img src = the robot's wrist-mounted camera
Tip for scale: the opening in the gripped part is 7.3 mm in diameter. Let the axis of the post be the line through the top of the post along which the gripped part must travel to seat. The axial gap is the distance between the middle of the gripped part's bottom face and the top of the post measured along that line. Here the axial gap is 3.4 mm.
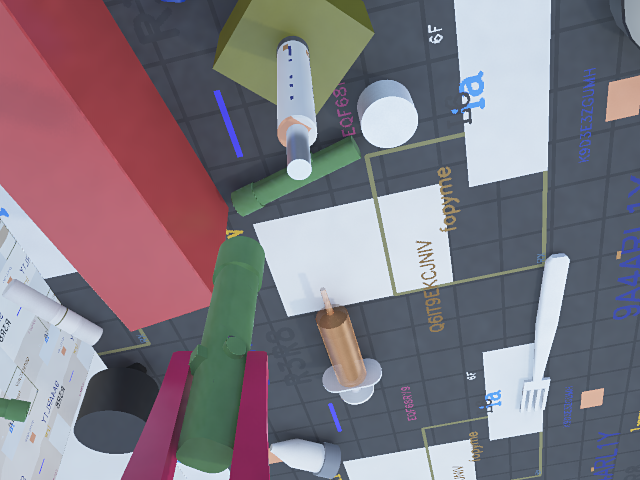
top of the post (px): (299, 169)
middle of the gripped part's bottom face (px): (242, 254)
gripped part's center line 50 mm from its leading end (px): (219, 382)
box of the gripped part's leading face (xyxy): [218, 235, 265, 272]
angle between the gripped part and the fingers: 0°
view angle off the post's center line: 32°
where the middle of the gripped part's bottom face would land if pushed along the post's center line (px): (242, 247)
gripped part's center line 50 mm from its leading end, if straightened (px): (232, 391)

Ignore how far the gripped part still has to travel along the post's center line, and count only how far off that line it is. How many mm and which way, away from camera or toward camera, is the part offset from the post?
28 mm away from the camera.

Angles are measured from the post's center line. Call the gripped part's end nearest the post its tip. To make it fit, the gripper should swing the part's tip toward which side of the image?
Left

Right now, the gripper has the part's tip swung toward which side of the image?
Right

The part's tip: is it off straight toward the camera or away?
Away, by 4°.
